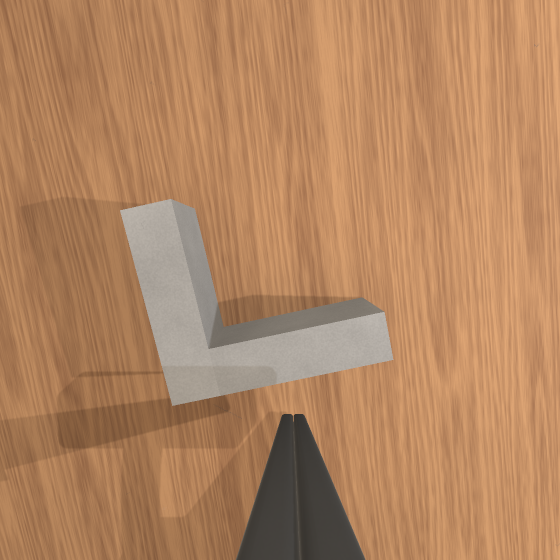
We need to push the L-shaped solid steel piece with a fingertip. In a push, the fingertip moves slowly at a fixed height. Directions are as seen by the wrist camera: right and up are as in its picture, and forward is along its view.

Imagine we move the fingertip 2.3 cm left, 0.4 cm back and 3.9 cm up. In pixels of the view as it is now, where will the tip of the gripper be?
(237, 329)

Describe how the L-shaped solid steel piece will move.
It slides along with almost no turn.

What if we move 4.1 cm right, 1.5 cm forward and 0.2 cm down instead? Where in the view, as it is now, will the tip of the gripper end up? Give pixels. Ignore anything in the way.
(379, 410)

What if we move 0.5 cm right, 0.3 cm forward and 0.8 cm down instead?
(304, 436)

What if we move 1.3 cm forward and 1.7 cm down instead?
(291, 444)

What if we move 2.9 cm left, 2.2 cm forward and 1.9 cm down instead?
(231, 440)
